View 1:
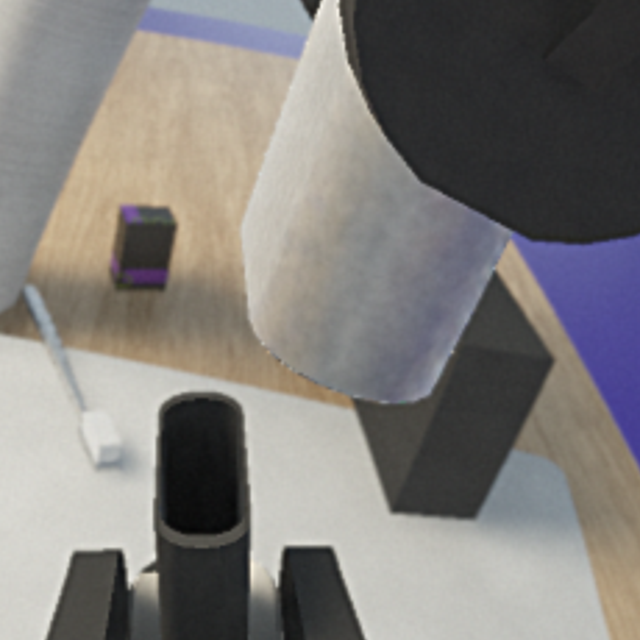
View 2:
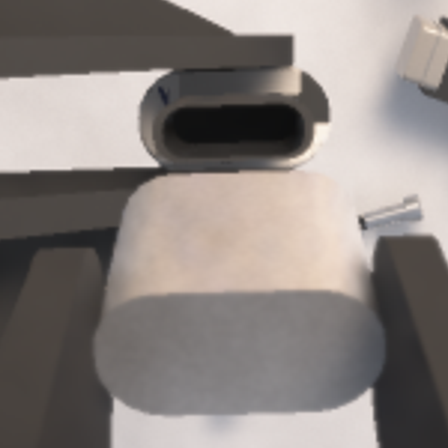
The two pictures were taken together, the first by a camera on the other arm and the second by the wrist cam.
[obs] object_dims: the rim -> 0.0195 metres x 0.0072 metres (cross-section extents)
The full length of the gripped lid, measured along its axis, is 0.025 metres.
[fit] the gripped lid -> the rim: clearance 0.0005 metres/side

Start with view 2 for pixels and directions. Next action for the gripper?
Swing the gripped lid's back end 17° toward the top of the picture, pivoting on its leading end. Move the gripped lid 0.7 mm left and 9.1 mm toward the top of the picture. Then slide it straight on.
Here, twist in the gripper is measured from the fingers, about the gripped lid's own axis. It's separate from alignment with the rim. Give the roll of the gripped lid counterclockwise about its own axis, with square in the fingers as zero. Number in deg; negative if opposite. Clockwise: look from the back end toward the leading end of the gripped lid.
0
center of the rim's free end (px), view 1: [201, 460]
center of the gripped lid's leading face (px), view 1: [330, 297]
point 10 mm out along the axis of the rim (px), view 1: [199, 350]
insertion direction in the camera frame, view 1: [0.01, 0.74, 0.67]
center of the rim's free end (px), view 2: [233, 131]
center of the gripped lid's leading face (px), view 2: [239, 225]
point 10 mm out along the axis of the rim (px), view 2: [233, 137]
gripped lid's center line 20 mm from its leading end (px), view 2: [239, 327]
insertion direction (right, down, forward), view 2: [-0.01, -0.15, 0.99]
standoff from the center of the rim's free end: 14.1 mm
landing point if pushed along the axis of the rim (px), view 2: [239, 206]
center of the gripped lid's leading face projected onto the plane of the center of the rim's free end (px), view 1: [318, 456]
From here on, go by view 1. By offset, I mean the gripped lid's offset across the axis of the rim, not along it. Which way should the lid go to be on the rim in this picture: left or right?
left
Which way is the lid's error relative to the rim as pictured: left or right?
Right
